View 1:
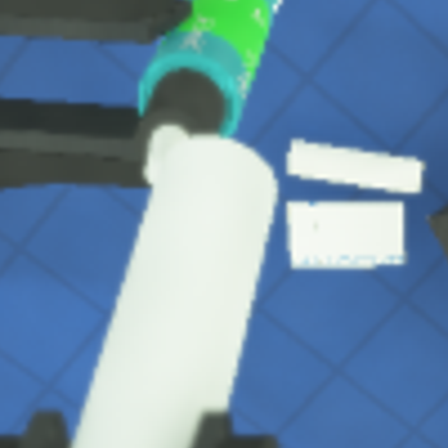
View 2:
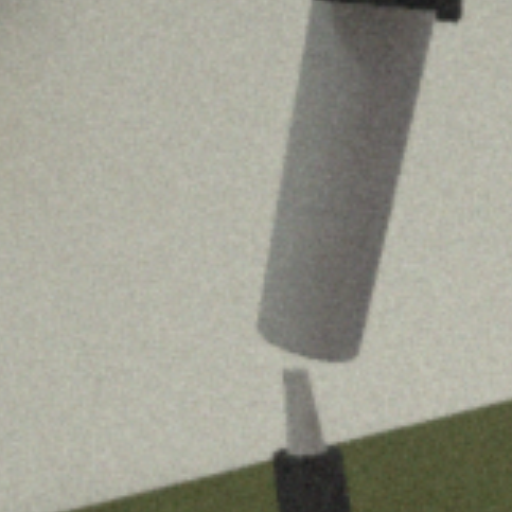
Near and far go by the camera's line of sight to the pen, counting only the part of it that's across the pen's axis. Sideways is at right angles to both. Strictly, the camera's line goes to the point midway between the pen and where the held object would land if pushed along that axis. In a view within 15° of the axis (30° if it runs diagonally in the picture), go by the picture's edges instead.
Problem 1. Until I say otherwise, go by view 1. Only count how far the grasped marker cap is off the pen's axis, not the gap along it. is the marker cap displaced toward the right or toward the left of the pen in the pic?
toward the right

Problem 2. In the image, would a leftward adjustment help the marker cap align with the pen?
Yes

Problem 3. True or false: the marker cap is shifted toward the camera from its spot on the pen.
True

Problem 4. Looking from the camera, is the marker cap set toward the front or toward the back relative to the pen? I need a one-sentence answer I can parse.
It is set toward the front.

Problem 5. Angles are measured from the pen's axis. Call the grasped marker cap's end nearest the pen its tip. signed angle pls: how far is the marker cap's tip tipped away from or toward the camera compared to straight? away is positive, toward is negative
-22°

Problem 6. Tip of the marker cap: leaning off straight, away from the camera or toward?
Toward

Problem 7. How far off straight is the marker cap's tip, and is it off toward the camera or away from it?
22°, toward the camera
